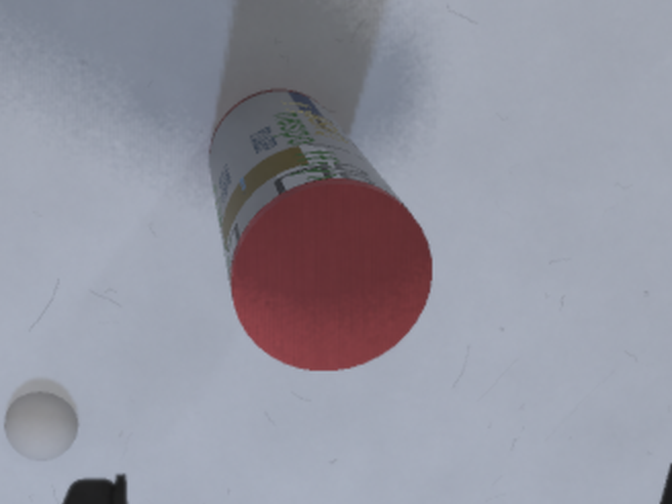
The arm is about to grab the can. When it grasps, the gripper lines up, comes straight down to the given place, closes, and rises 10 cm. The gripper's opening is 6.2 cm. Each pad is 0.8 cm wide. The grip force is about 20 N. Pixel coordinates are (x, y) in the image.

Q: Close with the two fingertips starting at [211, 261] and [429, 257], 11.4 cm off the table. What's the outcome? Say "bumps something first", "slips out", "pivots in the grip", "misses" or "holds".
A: holds
